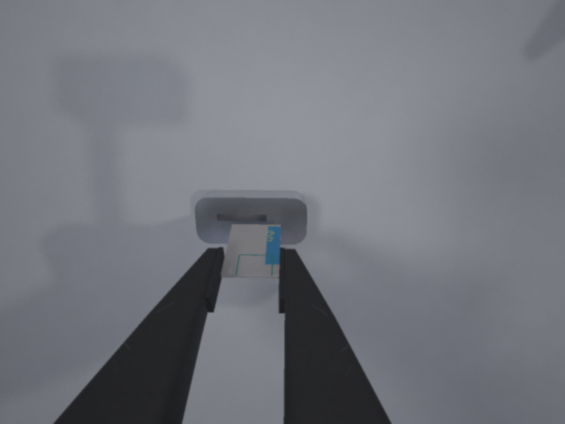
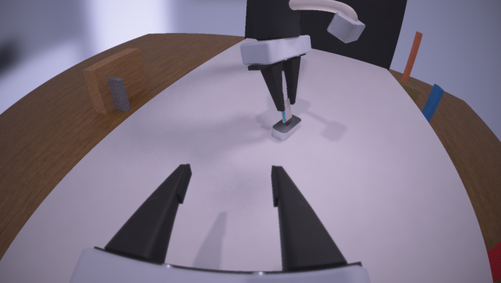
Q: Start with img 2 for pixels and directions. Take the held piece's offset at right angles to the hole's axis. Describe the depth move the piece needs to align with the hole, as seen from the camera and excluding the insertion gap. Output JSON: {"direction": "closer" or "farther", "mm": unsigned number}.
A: {"direction": "farther", "mm": 7}
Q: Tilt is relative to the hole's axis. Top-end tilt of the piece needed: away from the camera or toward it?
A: The top end needs tilting 9° toward the camera.
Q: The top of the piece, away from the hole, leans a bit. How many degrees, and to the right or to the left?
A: 18° to the left
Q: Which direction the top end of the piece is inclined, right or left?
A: It is inclined to the left.
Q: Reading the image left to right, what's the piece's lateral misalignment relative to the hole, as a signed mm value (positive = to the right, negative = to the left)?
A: -5 mm
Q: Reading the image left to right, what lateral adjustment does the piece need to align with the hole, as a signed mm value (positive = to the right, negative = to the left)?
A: +5 mm
